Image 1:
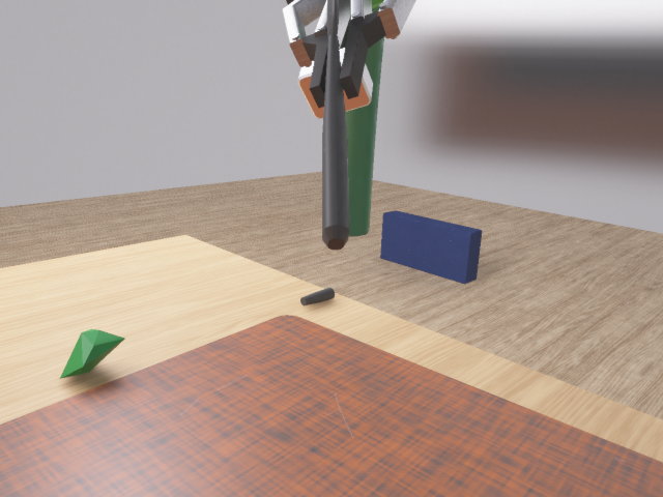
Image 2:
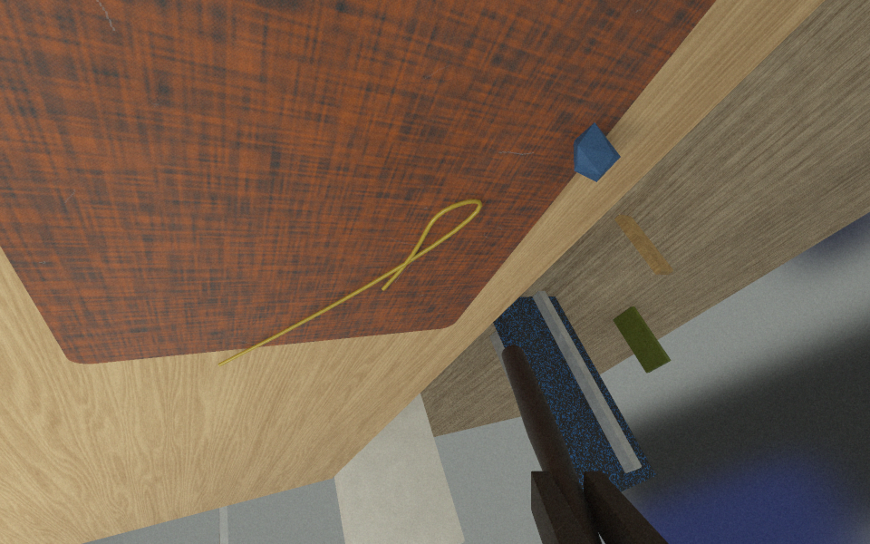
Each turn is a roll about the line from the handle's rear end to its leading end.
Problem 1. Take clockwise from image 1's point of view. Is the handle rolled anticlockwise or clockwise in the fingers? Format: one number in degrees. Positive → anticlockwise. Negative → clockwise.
-27
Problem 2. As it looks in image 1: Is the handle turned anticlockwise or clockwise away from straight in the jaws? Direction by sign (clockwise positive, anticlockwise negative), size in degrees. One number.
27
